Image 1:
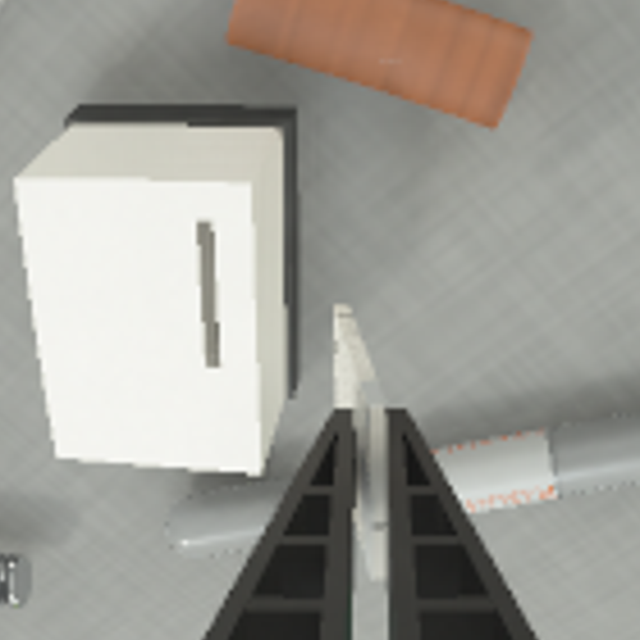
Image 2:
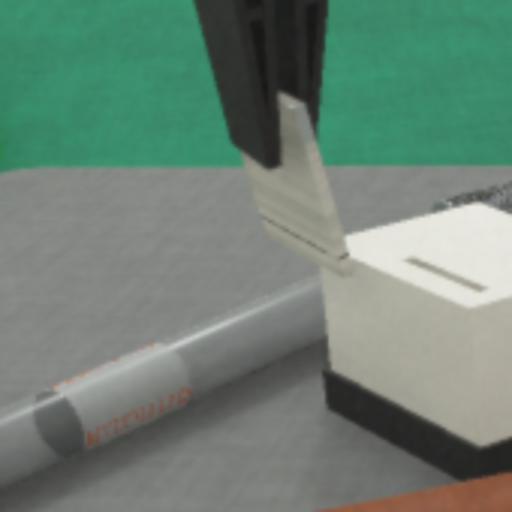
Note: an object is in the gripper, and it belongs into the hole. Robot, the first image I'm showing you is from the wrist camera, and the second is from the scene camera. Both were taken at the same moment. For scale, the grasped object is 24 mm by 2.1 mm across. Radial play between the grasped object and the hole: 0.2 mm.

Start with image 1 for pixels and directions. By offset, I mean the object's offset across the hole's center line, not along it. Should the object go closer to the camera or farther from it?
Closer
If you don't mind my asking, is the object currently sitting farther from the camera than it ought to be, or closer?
farther
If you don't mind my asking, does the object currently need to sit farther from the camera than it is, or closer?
closer
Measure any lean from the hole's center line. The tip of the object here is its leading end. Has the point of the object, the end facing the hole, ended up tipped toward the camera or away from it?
Away from it
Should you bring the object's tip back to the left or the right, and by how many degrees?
The right, 11°
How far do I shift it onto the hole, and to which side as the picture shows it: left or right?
22 mm to the left
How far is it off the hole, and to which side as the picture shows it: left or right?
22 mm to the right
